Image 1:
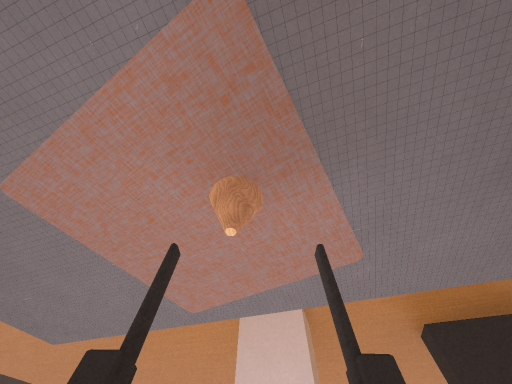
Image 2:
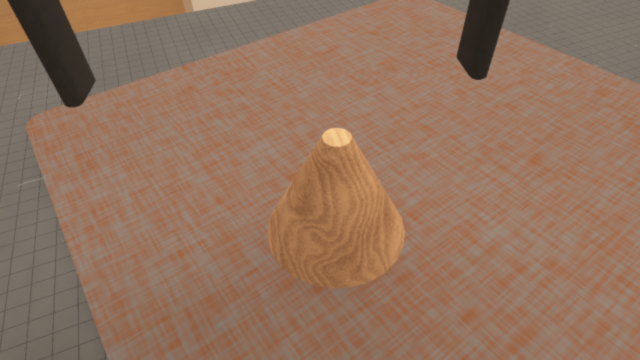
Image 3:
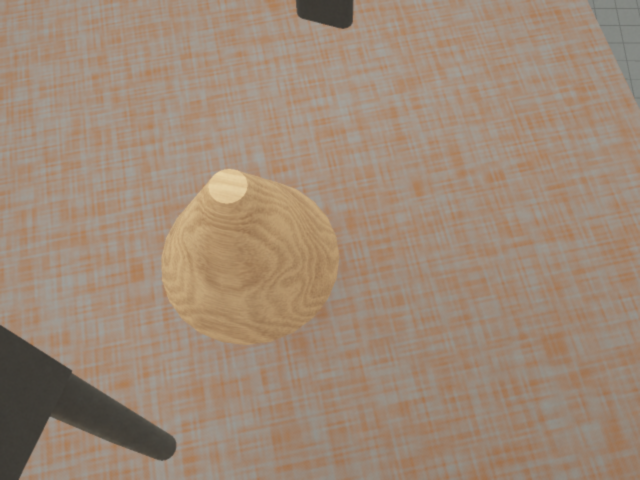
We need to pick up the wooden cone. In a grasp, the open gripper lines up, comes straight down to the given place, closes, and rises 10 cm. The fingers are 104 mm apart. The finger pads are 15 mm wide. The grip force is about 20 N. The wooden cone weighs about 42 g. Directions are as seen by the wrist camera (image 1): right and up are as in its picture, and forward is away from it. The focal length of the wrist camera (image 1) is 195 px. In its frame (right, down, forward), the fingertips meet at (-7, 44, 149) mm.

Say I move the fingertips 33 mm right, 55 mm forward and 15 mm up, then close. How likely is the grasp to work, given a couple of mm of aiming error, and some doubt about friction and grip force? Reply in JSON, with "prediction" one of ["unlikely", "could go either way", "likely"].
{"prediction": "unlikely"}
